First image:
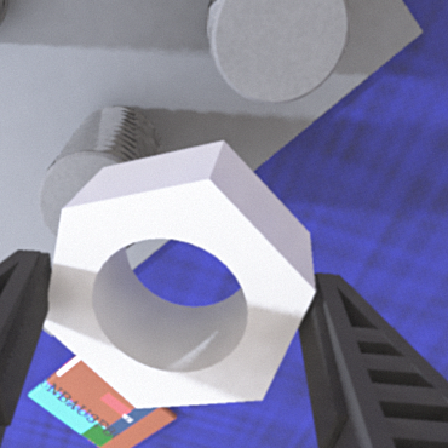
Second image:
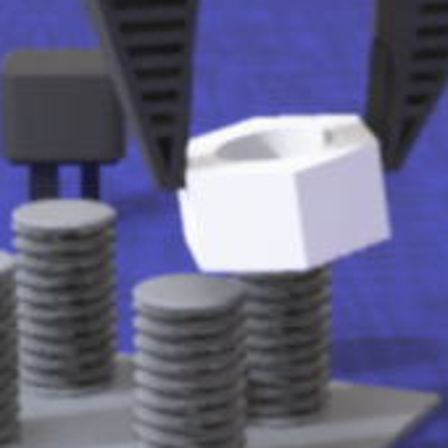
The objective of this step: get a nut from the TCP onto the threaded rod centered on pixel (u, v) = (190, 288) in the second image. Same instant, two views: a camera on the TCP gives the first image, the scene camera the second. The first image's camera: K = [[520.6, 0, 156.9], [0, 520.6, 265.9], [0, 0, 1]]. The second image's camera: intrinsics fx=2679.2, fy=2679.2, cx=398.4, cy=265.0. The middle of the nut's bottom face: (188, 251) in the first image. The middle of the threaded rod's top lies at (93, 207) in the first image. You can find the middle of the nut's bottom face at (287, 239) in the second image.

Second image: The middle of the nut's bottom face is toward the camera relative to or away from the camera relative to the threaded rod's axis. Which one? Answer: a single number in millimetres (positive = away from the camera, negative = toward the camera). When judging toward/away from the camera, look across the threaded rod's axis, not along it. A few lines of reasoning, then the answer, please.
The second image: leading end at (287, 239), threaded rod at (190, 288)
The first image: leading end at (188, 251), threaded rod at (93, 207)
Let g be the gap along the axis, d the offset away from the second image's camera, and s the offset to the right in the second image
s ≈ 16.4 mm
In the second image it looks 8.2 mm out along the axis: 0.96 g + 0.27 d - 0.01 s = 8.2
In the first image it looks 0.3 mm out along the axis: 0.42 g - 0.9 d - 0.03 s = 0.3
Solving: g = 7.9 mm, d = 2.8 mm
Answer: 2.8

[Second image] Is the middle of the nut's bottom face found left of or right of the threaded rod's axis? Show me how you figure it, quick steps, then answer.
Leading end at (287, 239), threaded rod at (190, 288)
Gap along the axis ≈ 7.8 mm
Pushed straight on, it lands at (286, 284)
Its miss has a component of 96.5 px right
Scale that way ≈ 5.89 px/mm
Offset = 96.5 / 5.89 = 16.4 mm
Answer: right

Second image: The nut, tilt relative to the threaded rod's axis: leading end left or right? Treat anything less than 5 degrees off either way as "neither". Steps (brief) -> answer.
Leading end at (287, 239)
10 mm back along its center line: (279, 183)
If it were straight, that would be at (287, 182)
The difference has a component of 8.4 px left
At about 5.92 px/mm, that's 8.4 / 5.92 = 1.4 mm
Its back end leans asin(1.4 / 10) = 8° that way, so its leading end points right
Answer: right

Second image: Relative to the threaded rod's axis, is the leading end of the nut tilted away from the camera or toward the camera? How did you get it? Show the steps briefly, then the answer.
If it were straight, the nut would be seen about 75° from end-on
It's seen about 73° from end-on
Its back end leans 75 - 73 = 2° toward the camera, so its leading end points away from the camera
Answer: away
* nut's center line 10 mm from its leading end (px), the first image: (177, 283)
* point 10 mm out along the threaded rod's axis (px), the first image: (82, 233)
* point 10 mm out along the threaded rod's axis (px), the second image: (190, 231)
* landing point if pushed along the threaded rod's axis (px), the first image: (189, 230)
